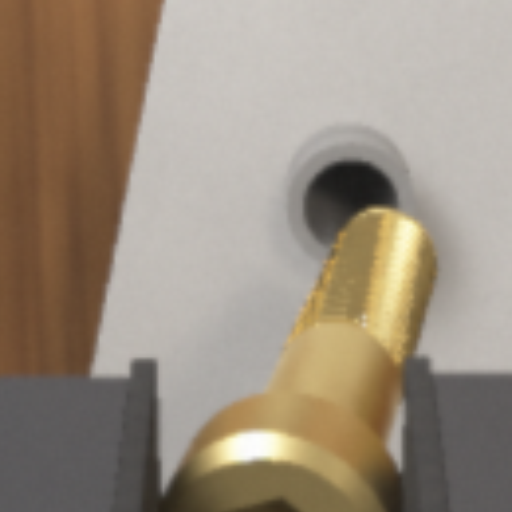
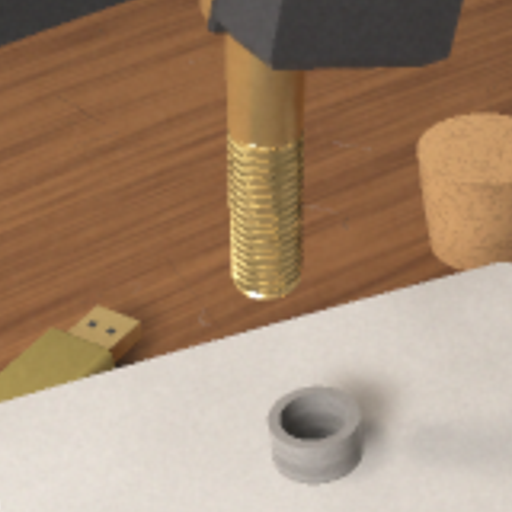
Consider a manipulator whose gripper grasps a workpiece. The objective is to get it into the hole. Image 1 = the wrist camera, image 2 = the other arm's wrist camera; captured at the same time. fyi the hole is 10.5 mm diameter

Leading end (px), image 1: (385, 259)
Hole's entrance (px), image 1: (351, 206)
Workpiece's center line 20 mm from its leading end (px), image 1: (353, 345)
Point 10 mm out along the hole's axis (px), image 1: (355, 238)
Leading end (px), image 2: (266, 275)
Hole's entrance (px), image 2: (313, 416)
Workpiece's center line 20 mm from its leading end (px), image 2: (265, 169)
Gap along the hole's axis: 2.71 cm
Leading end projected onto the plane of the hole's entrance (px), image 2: (284, 419)
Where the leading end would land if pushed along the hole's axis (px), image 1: (370, 170)

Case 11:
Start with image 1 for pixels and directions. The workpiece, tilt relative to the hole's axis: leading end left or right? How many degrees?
10.9° right

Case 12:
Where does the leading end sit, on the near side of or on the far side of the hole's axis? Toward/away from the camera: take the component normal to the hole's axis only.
Near side

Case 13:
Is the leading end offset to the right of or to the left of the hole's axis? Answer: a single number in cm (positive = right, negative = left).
0.26

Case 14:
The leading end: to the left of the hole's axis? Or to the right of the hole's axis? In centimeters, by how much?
0.26 cm right

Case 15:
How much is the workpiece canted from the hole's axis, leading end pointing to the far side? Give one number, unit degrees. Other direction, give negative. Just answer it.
2.1
